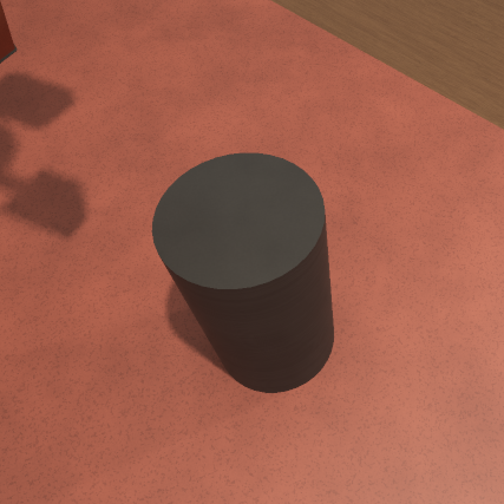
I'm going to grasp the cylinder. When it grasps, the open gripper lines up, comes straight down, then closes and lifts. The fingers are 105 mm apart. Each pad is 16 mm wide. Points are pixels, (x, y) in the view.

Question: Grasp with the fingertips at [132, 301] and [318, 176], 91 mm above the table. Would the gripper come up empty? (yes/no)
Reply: no
